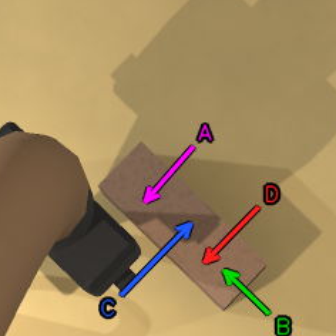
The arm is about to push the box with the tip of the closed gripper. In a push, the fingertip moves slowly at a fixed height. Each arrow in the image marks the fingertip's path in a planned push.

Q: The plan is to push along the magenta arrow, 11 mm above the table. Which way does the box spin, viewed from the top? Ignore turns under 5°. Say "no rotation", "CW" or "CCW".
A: CCW
